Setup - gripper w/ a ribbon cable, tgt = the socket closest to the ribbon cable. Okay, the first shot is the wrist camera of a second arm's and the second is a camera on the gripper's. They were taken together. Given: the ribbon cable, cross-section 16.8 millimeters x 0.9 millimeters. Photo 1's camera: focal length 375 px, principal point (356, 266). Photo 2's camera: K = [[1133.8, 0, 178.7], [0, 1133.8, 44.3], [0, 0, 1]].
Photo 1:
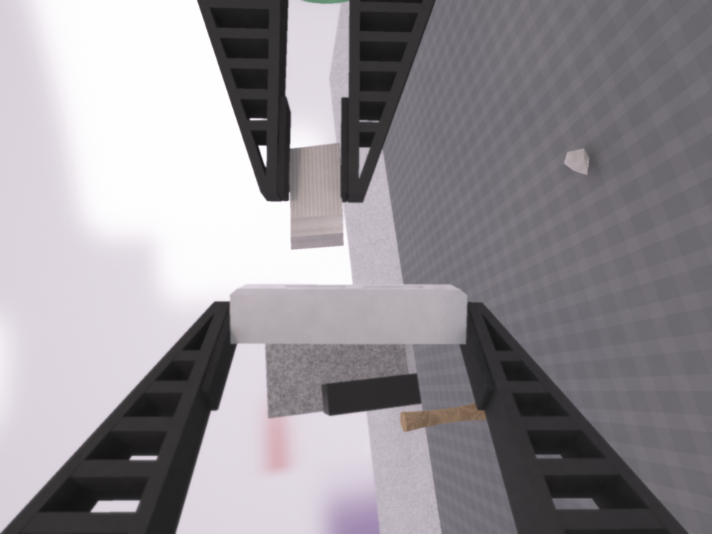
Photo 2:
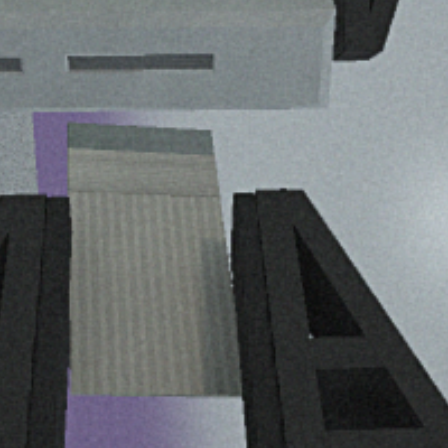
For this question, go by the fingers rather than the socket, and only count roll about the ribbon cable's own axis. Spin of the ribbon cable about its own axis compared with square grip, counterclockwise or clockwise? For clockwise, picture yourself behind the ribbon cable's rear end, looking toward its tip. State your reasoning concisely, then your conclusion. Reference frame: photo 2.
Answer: Across its tip, its midline runs from (67, 124) to (210, 132)
Square in the fingers, that would run from (67, 132) to (211, 124)
So it's rolled about 9° clockwise
Answer: clockwise
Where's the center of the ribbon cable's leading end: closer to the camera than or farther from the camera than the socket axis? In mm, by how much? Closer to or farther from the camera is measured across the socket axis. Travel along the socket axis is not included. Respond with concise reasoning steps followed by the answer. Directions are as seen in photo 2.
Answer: Photo 2: tip at (139, 128), socket at (140, 63)
Photo 1: tip at (317, 247), socket at (316, 286)
Let g be the gap along the axis, d the offset away from photo 2's camera, and s the offset to the right in photo 2
s ≈ -0.1 mm
In photo 2 it looks 7.5 mm out along the axis: 0.48 g + 0.88 d = 7.5
In photo 1 it looks 11.9 mm out along the axis: 0.99 g + 0.14 d + 0.01 s = 11.9
Solving: g = 11.7 mm, d = 2.1 mm
Answer: 2.1 mm farther
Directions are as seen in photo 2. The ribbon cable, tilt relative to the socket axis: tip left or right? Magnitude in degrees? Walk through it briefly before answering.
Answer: Tip at (139, 128)
30 mm back along its center line: (156, 356)
If it were straight, that would be at (140, 299)
The difference has a component of 16.2 px right
At about 10.57 px/mm, that's 16.2 / 10.57 = 1.5 mm
Its rear end leans asin(1.5 / 30) = 3° that way, so its tip points left
Answer: 3° left
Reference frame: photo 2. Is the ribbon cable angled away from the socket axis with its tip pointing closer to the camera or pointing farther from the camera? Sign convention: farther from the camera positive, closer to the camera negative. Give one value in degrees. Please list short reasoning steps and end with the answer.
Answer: If it were straight, the ribbon cable would be seen about 32° from end-on
It's seen about 47° from end-on
Its rear end leans 47 - 32 = 15° farther from the camera, so its tip points closer to the camera
Answer: -15
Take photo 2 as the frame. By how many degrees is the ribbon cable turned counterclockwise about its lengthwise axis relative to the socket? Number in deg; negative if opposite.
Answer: -8
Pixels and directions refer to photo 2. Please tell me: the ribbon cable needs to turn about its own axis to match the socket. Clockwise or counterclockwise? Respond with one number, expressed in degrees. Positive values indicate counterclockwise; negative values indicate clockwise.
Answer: 8
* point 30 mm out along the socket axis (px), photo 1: (315, 186)
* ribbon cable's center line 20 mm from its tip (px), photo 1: (315, 186)
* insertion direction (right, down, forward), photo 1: [-0.01, 1.00, 0.08]
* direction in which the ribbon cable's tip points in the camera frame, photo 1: [0.05, 0.98, -0.18]
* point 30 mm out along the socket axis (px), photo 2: (141, 205)
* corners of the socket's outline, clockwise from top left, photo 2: (67, 57), (212, 55), (212, 70), (68, 71)
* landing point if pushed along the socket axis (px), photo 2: (139, 79)
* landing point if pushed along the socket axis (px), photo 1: (317, 285)
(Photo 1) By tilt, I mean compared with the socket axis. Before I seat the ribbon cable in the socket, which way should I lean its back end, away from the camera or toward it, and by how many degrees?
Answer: Toward the camera, by 16 degrees.
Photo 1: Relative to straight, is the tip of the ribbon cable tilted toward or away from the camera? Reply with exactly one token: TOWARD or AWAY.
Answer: TOWARD
